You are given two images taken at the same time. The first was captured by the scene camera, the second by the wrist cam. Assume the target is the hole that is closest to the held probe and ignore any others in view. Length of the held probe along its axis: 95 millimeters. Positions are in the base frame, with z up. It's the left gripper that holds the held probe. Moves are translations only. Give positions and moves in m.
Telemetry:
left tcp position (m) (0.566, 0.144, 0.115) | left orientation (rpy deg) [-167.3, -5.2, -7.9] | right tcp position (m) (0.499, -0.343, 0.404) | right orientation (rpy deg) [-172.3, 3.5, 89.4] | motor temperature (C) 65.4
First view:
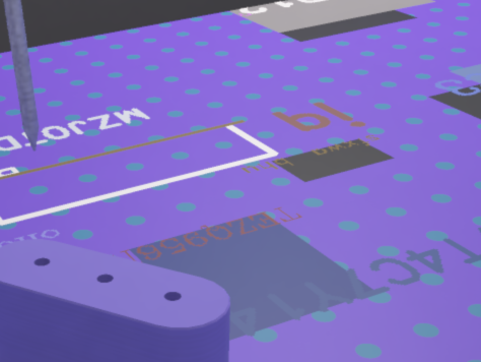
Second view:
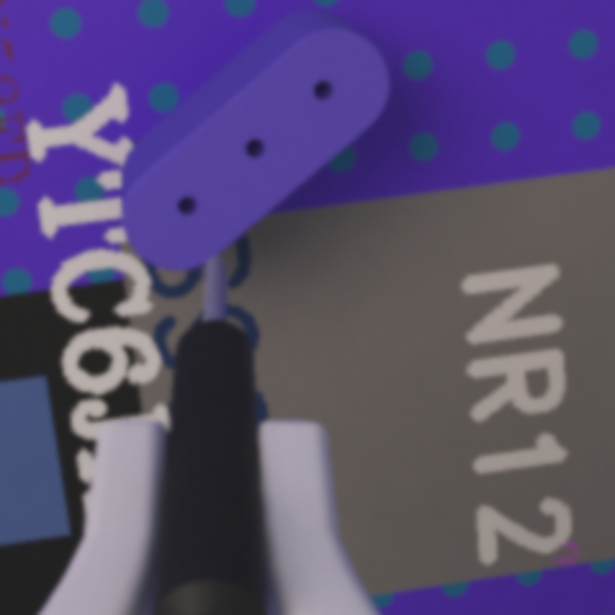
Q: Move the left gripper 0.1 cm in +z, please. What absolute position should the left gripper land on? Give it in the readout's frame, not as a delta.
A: (0.566, 0.144, 0.116)
